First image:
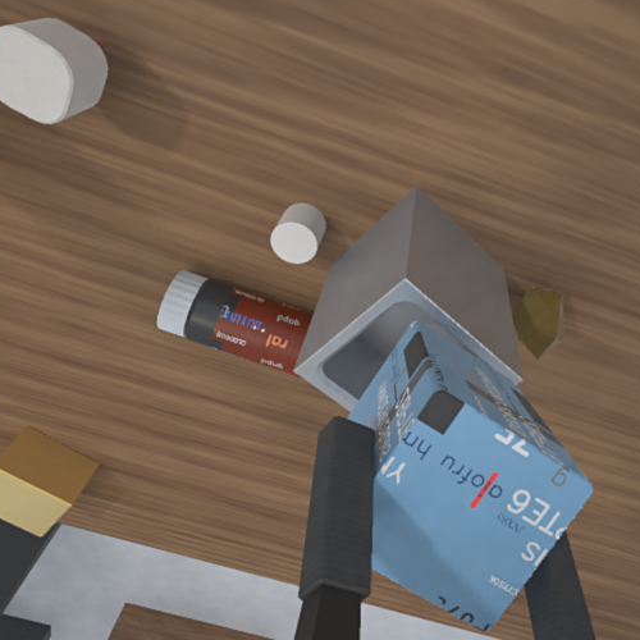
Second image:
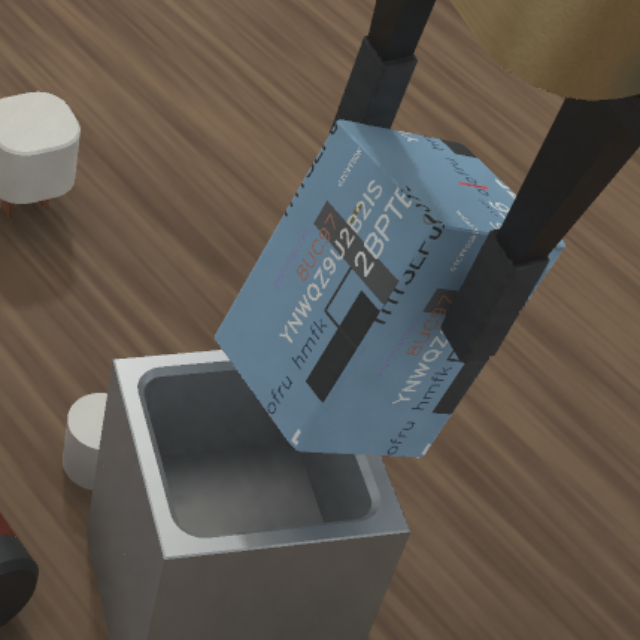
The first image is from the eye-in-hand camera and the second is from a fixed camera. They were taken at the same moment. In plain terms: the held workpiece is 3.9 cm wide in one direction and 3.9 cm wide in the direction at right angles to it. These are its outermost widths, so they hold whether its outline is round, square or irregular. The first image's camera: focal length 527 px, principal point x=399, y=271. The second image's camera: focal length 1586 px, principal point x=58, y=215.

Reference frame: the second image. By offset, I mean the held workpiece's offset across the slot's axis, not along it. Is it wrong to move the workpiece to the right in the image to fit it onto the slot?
Yes

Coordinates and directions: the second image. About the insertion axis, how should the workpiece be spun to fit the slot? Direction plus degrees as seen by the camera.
CW 10.7°

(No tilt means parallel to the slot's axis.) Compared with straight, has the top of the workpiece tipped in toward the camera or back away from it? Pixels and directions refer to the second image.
It has tipped 21.0 degrees back away from the camera.

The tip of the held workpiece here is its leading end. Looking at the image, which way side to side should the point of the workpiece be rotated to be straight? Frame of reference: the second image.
Right

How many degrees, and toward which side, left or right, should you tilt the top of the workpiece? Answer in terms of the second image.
13.5 degrees, left

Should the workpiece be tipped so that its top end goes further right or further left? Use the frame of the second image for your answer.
left
